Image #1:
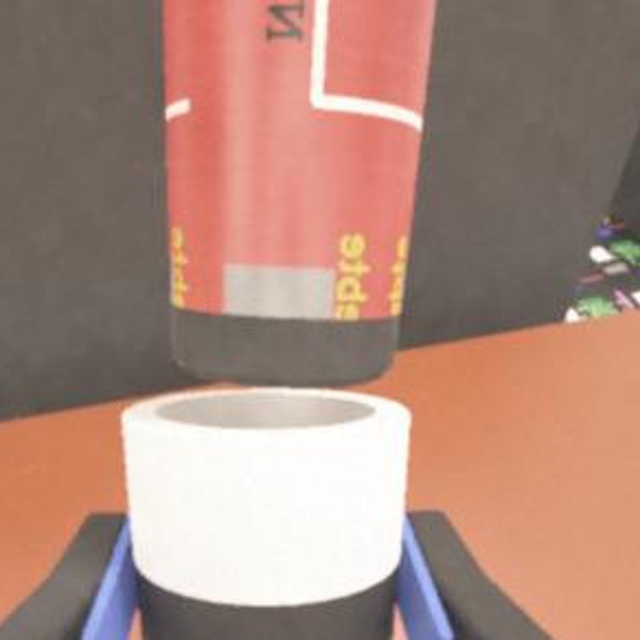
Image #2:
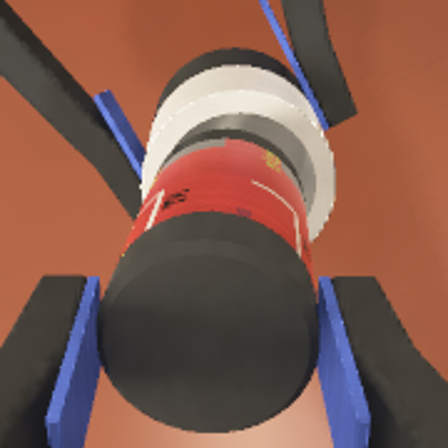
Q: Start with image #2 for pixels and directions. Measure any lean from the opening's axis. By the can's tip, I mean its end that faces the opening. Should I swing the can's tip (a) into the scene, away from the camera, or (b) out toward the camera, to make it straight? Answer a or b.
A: b
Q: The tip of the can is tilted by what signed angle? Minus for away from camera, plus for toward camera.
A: -3°
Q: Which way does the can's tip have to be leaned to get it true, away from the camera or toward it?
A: Toward
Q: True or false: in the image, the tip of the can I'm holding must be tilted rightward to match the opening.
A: False
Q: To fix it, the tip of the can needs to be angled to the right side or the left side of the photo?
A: It needs to be angled to the left side.
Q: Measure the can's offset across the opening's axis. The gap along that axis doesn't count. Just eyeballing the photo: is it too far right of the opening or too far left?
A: It's too far left.
